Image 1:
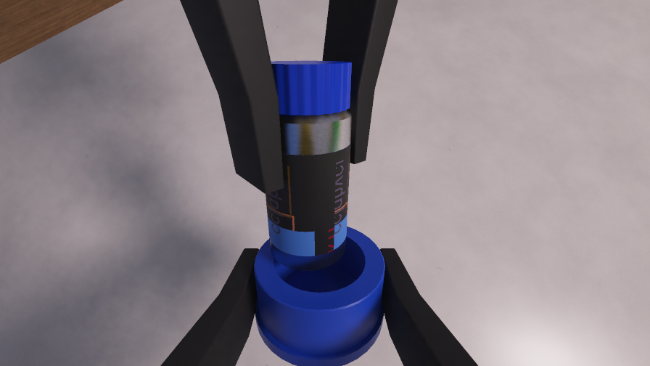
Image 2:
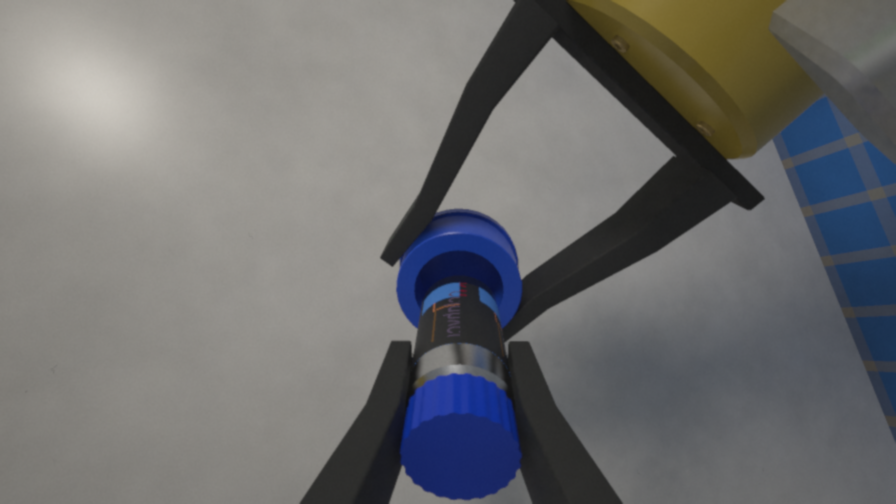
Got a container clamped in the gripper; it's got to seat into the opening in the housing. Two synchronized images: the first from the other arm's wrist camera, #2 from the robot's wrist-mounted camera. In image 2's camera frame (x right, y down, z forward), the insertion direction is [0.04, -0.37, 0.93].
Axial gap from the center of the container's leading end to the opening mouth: 0 mm
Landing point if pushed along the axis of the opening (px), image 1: (308, 248)
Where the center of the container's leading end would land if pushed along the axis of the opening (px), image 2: (459, 306)
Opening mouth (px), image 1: (319, 256)
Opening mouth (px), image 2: (458, 291)
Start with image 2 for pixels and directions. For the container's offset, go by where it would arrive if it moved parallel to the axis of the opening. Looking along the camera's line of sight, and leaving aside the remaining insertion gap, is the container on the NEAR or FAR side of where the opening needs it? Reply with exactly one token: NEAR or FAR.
FAR
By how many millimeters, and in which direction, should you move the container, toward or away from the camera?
6 mm toward the camera
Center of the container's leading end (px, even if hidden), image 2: (459, 306)
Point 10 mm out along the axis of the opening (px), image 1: (319, 233)
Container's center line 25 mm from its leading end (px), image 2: (459, 348)
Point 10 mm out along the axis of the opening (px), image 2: (458, 305)
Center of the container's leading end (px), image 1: (308, 248)
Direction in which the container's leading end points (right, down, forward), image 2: [0.04, -0.37, 0.93]
